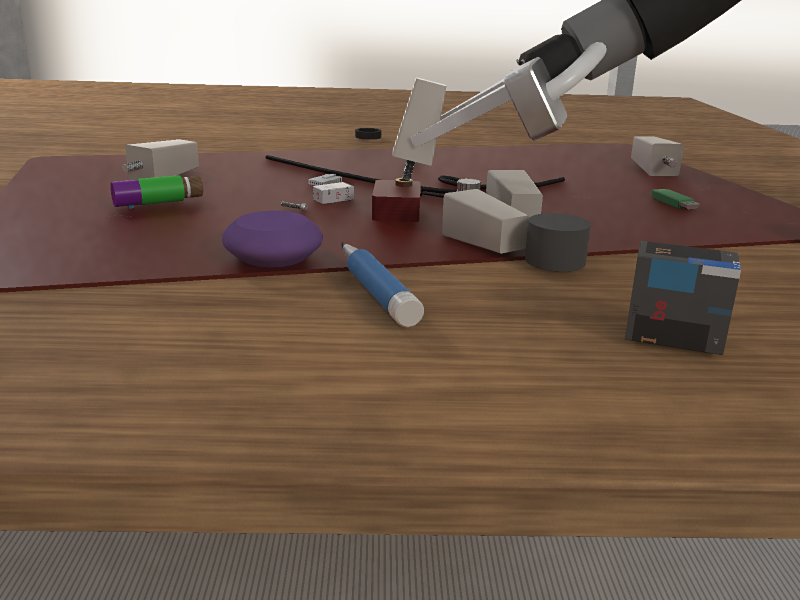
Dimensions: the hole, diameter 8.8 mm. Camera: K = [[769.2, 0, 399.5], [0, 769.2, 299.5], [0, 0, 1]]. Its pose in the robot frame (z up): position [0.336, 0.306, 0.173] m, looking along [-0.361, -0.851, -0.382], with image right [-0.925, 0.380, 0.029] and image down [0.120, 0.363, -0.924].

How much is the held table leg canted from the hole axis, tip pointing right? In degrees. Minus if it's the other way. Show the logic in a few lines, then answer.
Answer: Tip at (406, 178)
50 mm back along its center line: (421, 119)
If it were straight, that would be at (408, 117)
The difference has a component of 13.2 px right
At about 1.24 px/mm, that's 13.2 / 1.24 = 10.6 mm
Its top leans asin(10.6 / 50) = 12° that way, so its tip points left
Final answer: -12
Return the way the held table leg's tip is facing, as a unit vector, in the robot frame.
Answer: [0.22, -0.02, -0.97]
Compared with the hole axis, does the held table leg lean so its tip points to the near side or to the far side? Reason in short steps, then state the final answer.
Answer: If it were straight, the held table leg would be seen about 77° from end-on
It's seen about 81° from end-on
Its top leans 81 - 77 = 4° to the far side, so its tip points to the near side
Final answer: Near side
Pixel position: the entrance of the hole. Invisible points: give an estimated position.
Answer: (404, 179)
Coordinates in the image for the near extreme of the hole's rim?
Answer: (404, 181)
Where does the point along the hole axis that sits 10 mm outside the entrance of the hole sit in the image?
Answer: (404, 168)
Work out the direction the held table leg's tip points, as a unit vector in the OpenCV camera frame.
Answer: [-0.24, 0.92, 0.31]
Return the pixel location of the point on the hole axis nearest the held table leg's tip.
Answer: (404, 178)
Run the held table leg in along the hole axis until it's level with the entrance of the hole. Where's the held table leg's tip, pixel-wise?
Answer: (406, 180)
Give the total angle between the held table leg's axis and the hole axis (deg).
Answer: 13
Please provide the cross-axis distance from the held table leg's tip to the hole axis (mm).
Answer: 2.6
